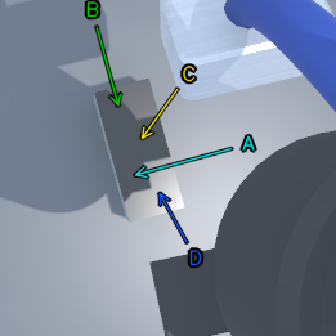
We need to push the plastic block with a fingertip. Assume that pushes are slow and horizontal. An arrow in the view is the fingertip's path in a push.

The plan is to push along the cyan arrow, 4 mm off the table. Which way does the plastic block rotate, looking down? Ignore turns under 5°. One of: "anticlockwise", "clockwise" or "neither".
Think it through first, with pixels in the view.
The push goes from (231, 148) to (135, 174).
In the view, it goes mostly left.
The center of mass is at (137, 150).
The push's line passes below the center of mass.
Pushing left, below the center of mass, turns it clockwise.
Answer: clockwise
